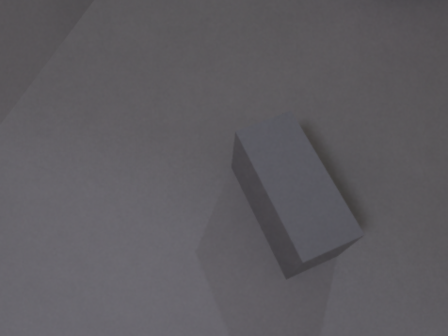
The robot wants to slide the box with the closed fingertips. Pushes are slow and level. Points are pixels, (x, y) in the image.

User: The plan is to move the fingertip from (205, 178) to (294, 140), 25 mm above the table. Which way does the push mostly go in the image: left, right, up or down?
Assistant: right

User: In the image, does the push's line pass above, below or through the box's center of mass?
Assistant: Above it

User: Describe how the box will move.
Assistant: It slides, and turns clockwise by about 55° (seen from above).
